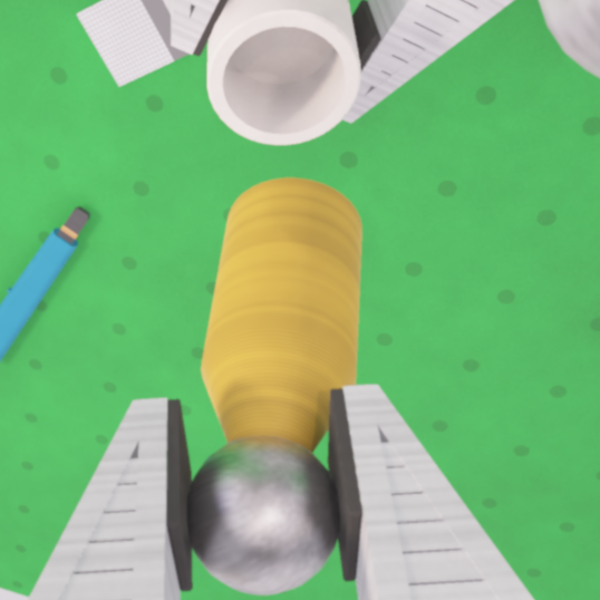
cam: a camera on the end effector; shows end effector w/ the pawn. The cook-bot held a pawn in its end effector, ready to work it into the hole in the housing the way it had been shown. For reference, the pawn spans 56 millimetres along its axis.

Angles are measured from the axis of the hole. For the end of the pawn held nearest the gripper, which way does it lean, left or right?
left

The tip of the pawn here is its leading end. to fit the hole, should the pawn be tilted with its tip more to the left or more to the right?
left

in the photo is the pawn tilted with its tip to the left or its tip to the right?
right

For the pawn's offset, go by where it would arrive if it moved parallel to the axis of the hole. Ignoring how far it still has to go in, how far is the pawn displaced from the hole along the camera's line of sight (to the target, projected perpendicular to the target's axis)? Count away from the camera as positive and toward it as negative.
+5 mm

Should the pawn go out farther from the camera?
No

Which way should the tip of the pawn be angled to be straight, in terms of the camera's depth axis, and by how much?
Away from the camera, 2°

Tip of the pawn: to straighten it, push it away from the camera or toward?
Away

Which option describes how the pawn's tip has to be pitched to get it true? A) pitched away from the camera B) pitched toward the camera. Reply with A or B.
A
